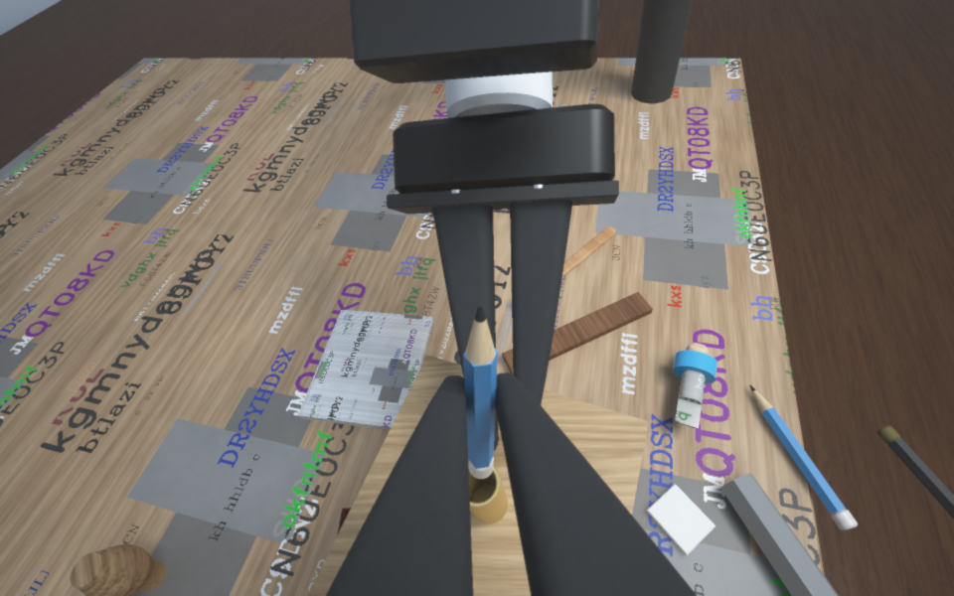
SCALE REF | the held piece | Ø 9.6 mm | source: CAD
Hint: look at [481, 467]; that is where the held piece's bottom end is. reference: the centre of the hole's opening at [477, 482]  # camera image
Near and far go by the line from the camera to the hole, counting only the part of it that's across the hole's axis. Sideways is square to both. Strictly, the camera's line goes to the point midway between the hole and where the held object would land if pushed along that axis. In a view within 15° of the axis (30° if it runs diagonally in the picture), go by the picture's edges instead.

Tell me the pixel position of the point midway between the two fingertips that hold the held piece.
[479, 391]
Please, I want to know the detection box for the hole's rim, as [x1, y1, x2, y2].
[459, 463, 495, 502]
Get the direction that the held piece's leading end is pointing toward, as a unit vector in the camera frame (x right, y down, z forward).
[0.00, 0.71, 0.70]
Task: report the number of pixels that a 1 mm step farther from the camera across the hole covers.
2.5
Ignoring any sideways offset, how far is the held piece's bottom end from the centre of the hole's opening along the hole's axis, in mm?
Can't tell exactly from nearly end-on: probably 8 to 29 mm. A look from the side would settle it.
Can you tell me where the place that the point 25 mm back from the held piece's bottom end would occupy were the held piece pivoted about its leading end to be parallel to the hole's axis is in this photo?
[472, 448]
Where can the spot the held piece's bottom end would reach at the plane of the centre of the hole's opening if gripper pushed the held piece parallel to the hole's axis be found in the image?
[484, 475]
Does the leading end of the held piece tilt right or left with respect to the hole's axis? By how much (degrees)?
10° left
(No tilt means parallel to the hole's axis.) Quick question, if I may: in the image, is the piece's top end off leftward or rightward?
It is off 10° rightward.
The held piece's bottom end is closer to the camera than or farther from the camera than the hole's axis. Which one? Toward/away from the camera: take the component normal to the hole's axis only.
Farther
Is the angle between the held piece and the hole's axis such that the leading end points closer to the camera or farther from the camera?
Closer
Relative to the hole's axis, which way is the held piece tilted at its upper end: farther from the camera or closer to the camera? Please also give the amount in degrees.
5° farther
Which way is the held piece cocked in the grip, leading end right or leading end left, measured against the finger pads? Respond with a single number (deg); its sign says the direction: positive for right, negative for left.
0
